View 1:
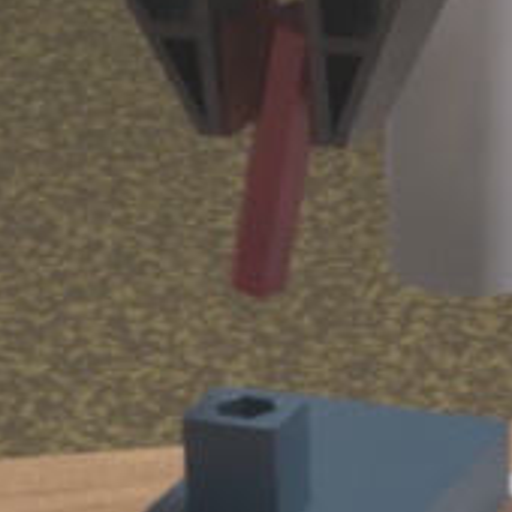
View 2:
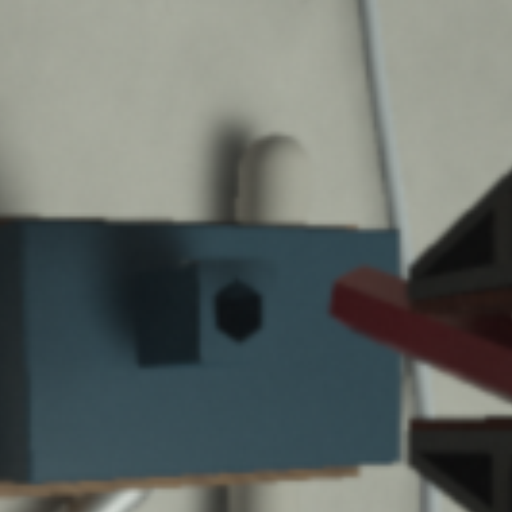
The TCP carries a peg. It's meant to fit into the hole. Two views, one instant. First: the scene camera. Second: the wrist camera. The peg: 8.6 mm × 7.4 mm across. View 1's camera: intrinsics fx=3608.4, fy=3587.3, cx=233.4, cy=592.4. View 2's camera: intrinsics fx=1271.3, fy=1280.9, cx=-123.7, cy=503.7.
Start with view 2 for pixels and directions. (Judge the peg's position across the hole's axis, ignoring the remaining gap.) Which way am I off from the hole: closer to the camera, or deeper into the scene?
Deeper into the scene.
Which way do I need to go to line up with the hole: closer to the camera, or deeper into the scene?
Closer to the camera.
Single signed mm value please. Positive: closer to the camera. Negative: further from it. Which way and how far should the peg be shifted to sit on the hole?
5.7
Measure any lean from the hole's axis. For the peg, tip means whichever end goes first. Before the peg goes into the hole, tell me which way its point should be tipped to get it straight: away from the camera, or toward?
Toward
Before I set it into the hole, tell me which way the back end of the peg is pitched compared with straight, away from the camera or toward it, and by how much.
Toward the camera by 17°
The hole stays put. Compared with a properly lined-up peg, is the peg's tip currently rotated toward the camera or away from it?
The tip is rotated 17° away from the camera.
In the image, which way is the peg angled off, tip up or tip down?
Tip up
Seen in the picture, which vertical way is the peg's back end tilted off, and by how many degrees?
Down, 14°
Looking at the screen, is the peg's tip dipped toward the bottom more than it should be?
No
